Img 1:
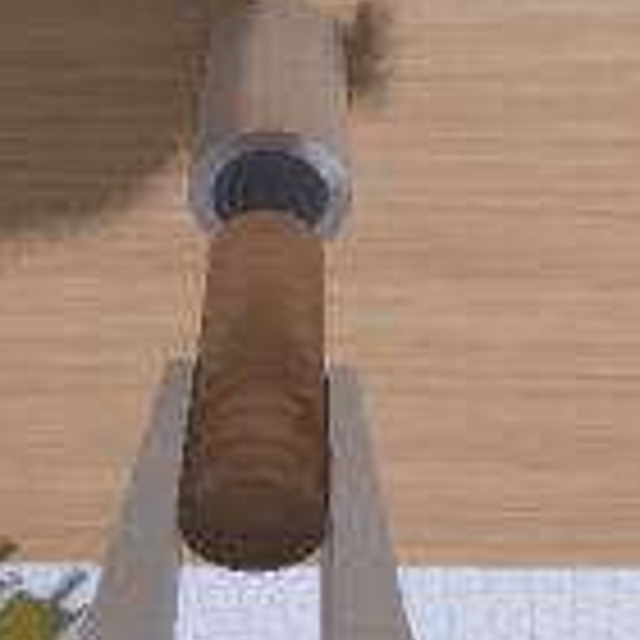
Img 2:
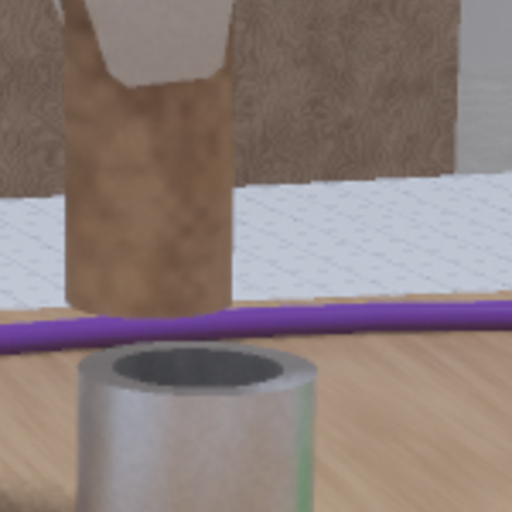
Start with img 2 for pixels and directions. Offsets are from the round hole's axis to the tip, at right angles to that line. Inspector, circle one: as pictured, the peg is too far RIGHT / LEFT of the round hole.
Left
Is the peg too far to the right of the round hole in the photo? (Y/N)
N
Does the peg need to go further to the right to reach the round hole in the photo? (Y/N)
Y
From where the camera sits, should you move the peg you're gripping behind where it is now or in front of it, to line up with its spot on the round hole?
Behind
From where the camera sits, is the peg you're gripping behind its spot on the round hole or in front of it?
In front
